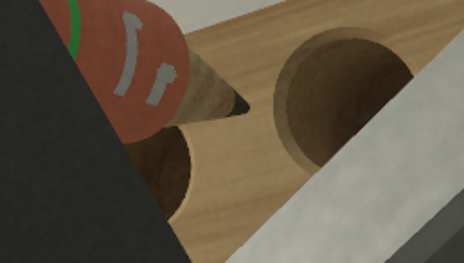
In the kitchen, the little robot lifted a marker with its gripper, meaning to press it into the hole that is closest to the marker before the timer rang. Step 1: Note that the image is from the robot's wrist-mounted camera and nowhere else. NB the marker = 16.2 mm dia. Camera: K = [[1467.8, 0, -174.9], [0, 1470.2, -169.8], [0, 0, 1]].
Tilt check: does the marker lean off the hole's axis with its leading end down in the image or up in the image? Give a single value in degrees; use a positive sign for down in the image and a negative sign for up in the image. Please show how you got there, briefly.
Leading end at (243, 107)
30 mm back along its center line: (118, 68)
If it were straight, that would be at (118, 66)
The difference has a component of 1.2 px down in the image
At about 9.1 px/mm, that's 1.2 / 9.1 = 0.1 mm
Its rear end leans asin(0.1 / 30) = 0° that way
Answer: 0

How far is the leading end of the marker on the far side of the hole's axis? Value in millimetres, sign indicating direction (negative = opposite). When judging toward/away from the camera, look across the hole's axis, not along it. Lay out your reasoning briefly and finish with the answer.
Leading end at (243, 107), hole at (347, 104)
Gap along the axis ≈ 22.5 mm
Pushed straight in, it lands at (320, 132)
Its miss has a component of 17.2 px away from the camera
Scale that way ≈ 7.25 px/mm
Offset = 17.2 / 7.25 = 2.4 mm
Answer: 2.4

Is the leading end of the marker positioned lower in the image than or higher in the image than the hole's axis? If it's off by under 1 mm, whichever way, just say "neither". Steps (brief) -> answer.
Leading end at (243, 107), hole at (347, 104)
Gap along the axis ≈ 22.5 mm
Pushed straight in, it lands at (320, 132)
Its miss has a component of 34.9 px down in the image
Scale that way ≈ 7.45 px/mm
Offset = 34.9 / 7.45 = 4.7 mm
Answer: Lower
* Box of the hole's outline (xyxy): [282, 36, 416, 175]
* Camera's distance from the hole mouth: 21.3 cm
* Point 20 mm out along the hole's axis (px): (281, 80)
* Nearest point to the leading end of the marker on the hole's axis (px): (272, 77)
